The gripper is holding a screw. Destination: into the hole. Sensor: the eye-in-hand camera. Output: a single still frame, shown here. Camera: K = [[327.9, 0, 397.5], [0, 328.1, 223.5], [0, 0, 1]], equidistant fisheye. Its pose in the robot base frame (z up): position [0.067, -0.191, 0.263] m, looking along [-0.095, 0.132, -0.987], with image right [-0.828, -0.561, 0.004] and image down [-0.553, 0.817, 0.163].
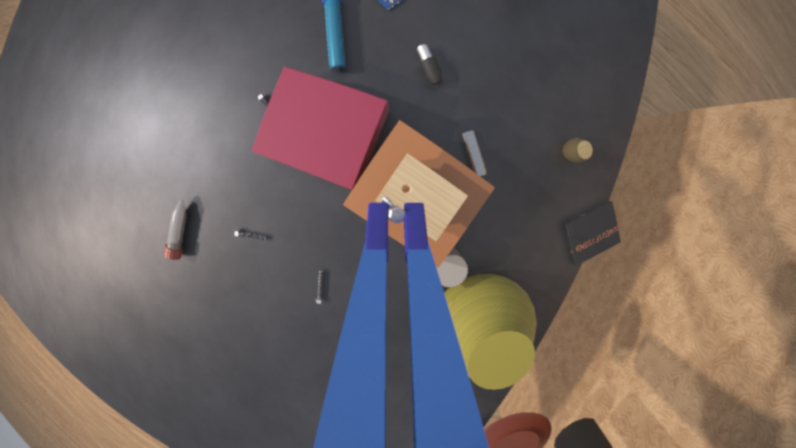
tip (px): [385, 200]
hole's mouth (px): [406, 188]
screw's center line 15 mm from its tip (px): [390, 207]
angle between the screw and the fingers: 30°
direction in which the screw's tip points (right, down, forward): [-0.20, -0.27, 0.94]
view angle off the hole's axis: 4°

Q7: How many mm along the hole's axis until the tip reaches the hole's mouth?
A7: Can't tell exactly from nearly end-on: about 30 to 50 mm. A look from the side would settle it.
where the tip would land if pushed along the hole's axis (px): [387, 195]
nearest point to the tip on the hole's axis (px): [409, 193]

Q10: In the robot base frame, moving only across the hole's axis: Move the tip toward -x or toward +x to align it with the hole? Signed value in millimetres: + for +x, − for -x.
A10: -7.3

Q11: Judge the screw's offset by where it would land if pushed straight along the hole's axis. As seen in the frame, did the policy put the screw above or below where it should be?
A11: Below

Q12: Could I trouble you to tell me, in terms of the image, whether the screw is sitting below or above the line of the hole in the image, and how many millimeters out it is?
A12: Below, 3.7 mm

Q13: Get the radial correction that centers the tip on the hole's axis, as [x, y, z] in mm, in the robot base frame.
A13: [-7.3, -9.4, 0.0]

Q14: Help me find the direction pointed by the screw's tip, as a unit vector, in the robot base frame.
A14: [0.22, 0.02, -0.97]

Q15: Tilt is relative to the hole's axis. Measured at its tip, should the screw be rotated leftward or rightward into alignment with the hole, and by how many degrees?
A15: Rightward, 11°

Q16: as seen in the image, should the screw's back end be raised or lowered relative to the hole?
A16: it should be raised.
